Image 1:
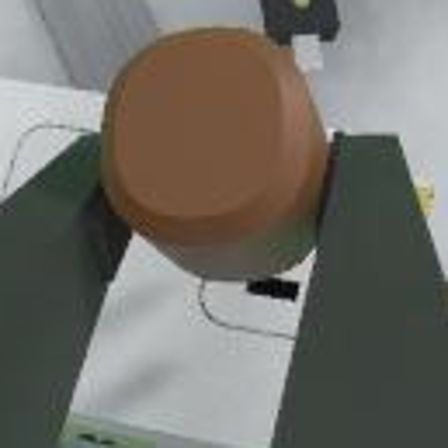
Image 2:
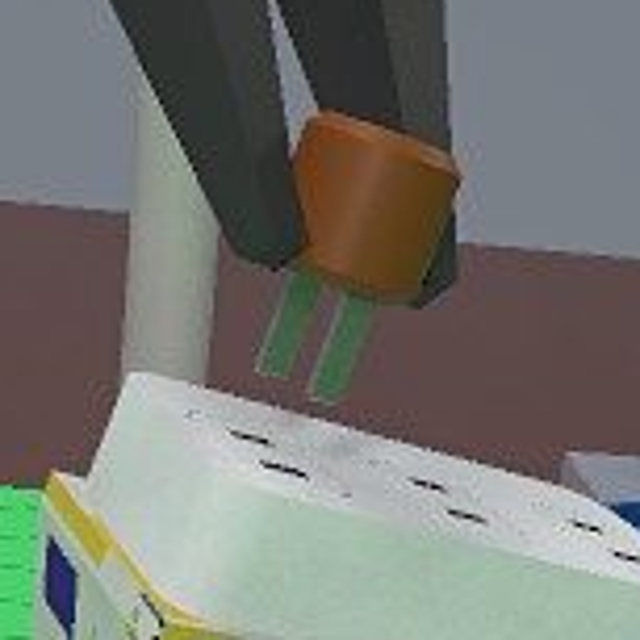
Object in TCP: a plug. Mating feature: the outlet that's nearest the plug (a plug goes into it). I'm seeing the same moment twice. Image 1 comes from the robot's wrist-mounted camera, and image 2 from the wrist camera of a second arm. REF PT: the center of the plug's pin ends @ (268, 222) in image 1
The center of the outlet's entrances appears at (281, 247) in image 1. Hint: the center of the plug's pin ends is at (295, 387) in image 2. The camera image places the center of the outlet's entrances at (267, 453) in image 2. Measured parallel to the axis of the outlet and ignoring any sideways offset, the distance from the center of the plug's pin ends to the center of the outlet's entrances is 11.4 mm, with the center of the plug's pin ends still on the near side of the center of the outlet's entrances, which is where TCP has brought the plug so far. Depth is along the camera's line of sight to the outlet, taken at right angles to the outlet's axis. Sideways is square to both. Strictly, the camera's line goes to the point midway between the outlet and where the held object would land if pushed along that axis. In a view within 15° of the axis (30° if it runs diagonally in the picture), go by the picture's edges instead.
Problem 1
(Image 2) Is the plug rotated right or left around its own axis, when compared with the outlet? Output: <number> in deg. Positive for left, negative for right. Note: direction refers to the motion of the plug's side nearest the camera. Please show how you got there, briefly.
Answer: Across its tip, its midline runs from (280, 384) to (309, 391)
Matched to the outlet, that would run from (278, 383) to (311, 392)
So it's rolled about 13° right
Answer: -13
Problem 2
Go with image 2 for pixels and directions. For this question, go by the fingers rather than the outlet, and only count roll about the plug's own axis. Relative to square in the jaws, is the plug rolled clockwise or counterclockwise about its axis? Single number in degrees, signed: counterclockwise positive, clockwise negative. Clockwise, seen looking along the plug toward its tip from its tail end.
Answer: +4
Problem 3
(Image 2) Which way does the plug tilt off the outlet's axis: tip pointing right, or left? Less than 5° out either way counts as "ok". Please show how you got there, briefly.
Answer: Tip at (295, 387)
30 mm back along its center line: (363, 205)
If it were straight, that would be at (370, 208)
The difference has a component of 7.8 px left
At about 6.56 px/mm, that's 7.8 / 6.56 = 1.2 mm
Its tail end leans asin(1.2 / 30) = 2° that way, so its tip points right
Answer: ok
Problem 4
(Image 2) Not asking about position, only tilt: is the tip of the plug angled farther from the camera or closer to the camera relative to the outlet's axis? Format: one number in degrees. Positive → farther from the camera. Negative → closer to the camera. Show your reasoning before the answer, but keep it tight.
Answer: If it were straight, the plug would be seen about 79° from end-on
It's seen about 83° from end-on
Its tail end leans 83 - 79 = 4° farther from the camera, so its tip points closer to the camera
Answer: -4
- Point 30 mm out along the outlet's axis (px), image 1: (245, 174)
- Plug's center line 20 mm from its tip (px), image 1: (239, 182)
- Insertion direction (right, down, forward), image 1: [0.00, 0.38, 0.92]
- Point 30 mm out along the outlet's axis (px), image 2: (341, 278)
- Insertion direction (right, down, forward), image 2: [-0.37, 0.90, 0.24]
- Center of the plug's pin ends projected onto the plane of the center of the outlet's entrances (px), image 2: (267, 453)
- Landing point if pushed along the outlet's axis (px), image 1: (281, 247)
